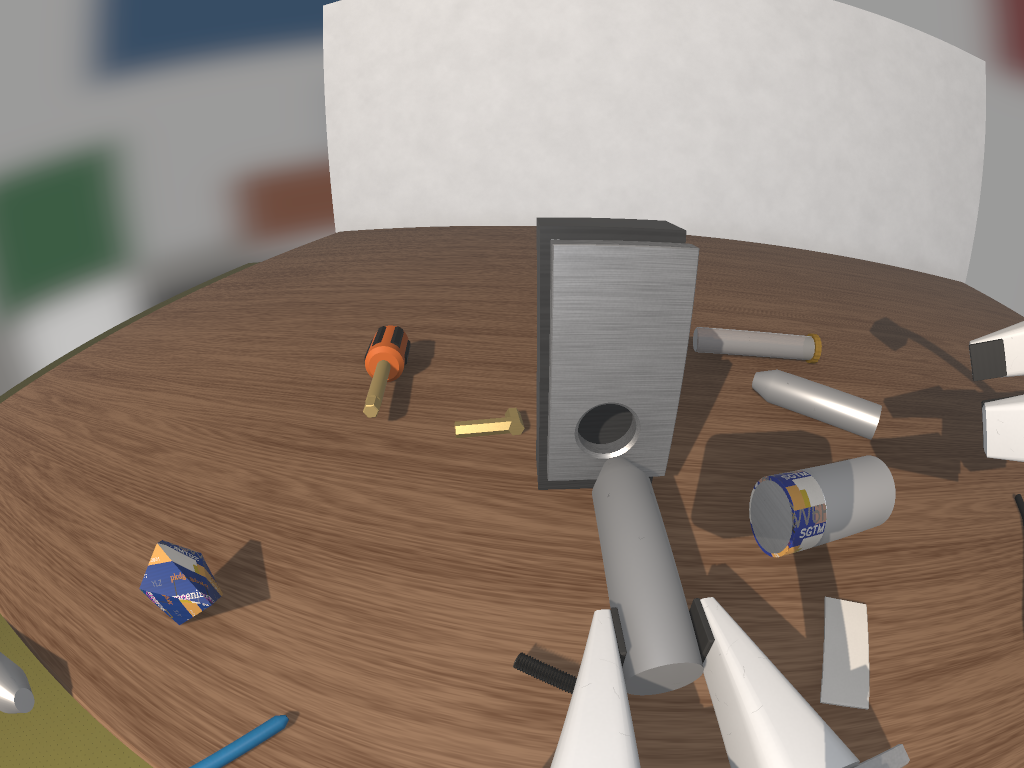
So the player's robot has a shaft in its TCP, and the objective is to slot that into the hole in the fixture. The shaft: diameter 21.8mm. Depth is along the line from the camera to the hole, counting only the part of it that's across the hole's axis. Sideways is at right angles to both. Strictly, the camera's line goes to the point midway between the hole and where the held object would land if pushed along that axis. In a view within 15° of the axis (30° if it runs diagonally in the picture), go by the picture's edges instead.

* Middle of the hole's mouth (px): [607, 431]
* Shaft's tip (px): [615, 466]
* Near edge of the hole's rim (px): [600, 407]
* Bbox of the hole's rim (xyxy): [578, 405, 637, 455]
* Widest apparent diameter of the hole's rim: 60 px
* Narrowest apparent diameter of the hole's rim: 49 px
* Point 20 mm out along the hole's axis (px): [618, 465]
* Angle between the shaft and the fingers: 7 degrees
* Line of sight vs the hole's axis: 36 degrees
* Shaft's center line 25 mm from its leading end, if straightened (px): [628, 511]
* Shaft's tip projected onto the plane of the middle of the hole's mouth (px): [615, 463]
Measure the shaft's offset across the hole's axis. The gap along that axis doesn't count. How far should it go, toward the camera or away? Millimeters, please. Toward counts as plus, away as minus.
+15.5 mm
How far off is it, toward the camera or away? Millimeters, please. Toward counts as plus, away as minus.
-15.5 mm
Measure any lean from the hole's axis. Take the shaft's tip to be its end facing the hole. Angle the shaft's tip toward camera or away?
away
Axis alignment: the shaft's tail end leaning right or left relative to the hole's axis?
Left
